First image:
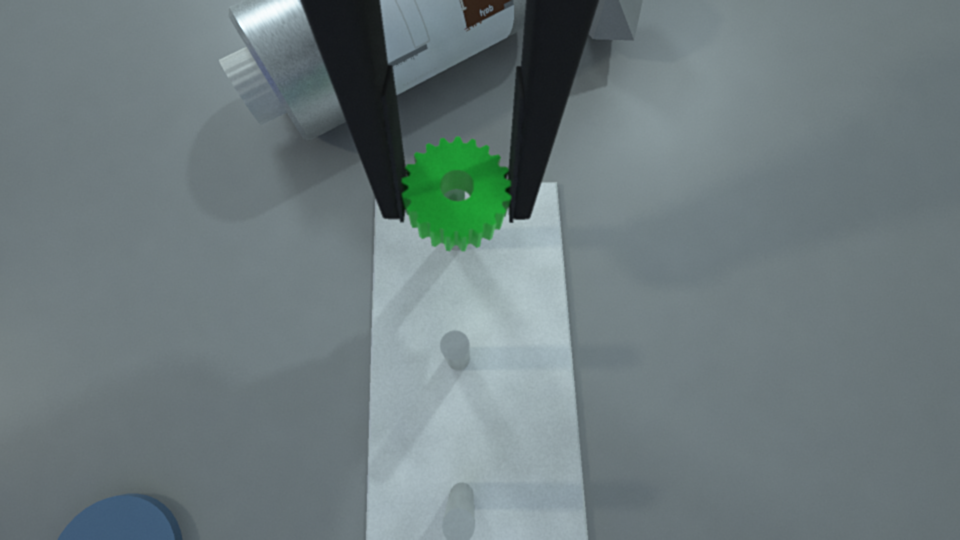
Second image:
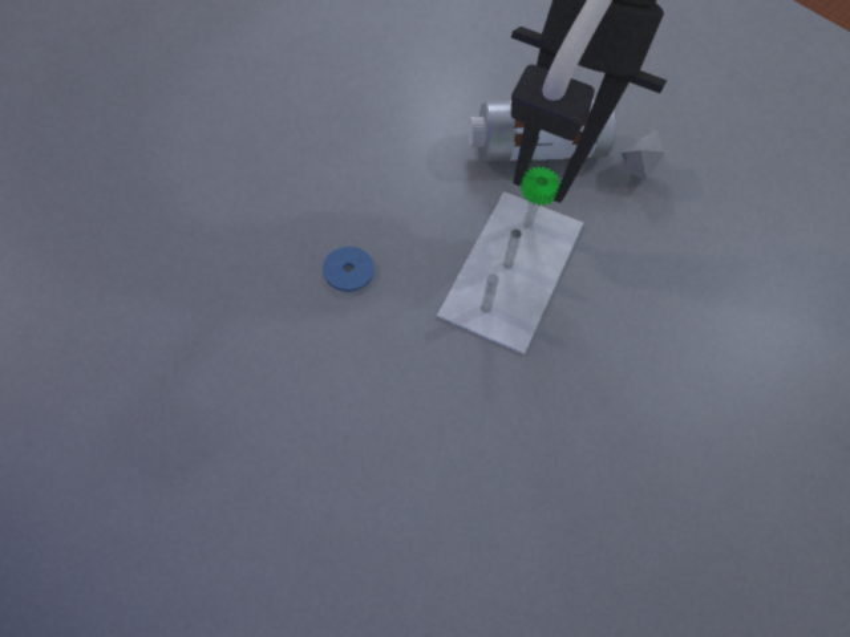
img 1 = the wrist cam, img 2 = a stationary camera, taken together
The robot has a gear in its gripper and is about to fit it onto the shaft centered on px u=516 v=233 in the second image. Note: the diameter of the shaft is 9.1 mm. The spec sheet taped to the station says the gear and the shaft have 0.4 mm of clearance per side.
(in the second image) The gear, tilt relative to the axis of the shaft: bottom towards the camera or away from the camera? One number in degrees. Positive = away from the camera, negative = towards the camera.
0
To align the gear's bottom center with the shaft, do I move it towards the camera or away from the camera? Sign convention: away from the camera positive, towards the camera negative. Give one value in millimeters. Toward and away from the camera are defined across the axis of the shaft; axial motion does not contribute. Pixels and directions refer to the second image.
-42.1
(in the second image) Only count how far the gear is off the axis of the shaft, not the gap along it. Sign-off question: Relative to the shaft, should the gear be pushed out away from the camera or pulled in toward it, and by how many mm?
In toward the camera, 42.1 mm
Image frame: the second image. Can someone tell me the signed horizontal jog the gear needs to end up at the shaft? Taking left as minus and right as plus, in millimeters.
-8.5 mm
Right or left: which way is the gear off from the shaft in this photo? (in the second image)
It's off to the right.
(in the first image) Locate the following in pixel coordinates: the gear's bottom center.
(456, 203)
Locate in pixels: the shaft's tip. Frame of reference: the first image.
(454, 345)
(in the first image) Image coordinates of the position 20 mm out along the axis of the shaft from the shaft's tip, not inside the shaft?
(452, 336)
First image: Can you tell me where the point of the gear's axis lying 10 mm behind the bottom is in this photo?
(456, 190)
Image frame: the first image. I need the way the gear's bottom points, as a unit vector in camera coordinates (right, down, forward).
[-0.05, 0.28, 0.96]
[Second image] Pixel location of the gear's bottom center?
(538, 191)
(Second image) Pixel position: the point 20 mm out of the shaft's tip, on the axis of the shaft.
(520, 218)
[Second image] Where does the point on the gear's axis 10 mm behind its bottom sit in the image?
(541, 183)
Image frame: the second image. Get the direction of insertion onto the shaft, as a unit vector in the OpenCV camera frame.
[-0.05, 0.49, 0.87]
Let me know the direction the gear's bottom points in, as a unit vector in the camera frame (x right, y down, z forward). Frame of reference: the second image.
[-0.08, 0.47, 0.88]
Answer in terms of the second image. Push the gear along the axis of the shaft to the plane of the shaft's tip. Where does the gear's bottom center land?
(536, 198)
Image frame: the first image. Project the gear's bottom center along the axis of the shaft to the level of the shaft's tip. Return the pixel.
(457, 214)
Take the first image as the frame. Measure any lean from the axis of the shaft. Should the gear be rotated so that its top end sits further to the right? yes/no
no
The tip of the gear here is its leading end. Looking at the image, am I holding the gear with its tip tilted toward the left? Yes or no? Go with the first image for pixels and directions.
Yes
